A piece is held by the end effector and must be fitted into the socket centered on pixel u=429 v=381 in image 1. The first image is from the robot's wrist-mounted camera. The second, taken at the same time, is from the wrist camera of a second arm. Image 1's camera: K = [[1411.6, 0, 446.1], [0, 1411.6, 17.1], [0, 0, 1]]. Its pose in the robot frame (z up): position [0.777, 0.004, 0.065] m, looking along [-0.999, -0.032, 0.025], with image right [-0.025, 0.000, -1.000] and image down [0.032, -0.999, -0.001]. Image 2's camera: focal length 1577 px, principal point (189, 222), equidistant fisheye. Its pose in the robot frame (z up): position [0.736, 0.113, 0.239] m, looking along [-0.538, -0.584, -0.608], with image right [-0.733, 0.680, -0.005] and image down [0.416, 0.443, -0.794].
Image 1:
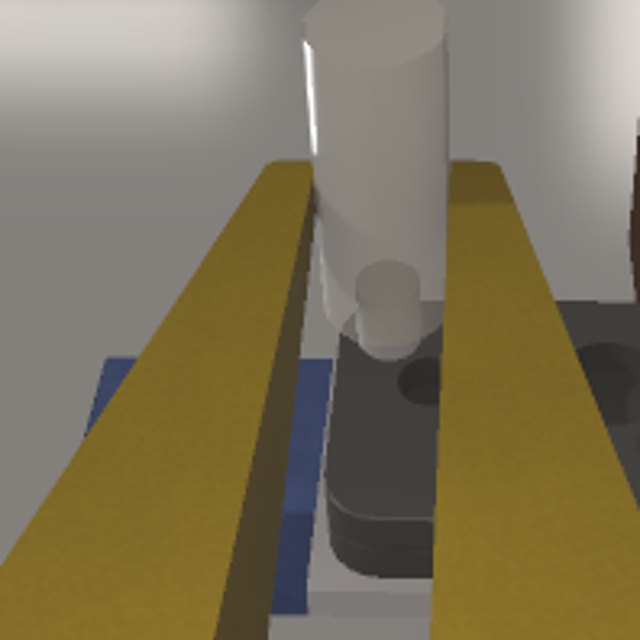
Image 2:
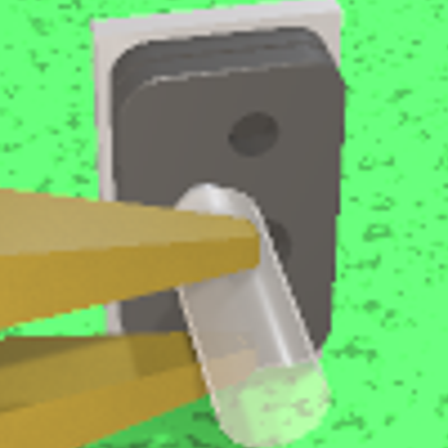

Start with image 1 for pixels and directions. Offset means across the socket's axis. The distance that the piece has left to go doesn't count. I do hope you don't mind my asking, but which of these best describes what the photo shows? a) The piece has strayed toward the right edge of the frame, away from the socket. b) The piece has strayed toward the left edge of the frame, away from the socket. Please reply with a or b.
b

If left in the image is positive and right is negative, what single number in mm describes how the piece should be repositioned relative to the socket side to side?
-5.4 mm

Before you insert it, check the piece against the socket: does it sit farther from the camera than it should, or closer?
Closer

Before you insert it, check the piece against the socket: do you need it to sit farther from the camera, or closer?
Farther
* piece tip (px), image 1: (390, 338)
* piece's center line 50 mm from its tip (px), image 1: (375, 31)
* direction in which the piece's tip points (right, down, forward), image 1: [0.01, 0.84, 0.55]
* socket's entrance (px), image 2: (254, 134)
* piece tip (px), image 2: (203, 203)
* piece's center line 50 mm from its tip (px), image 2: (272, 402)
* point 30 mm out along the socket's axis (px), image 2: (294, 230)
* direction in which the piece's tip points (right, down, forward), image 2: [-0.20, -0.60, 0.78]
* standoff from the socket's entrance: 24.9 mm
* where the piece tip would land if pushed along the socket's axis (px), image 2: (175, 124)
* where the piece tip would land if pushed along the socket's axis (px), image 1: (396, 460)
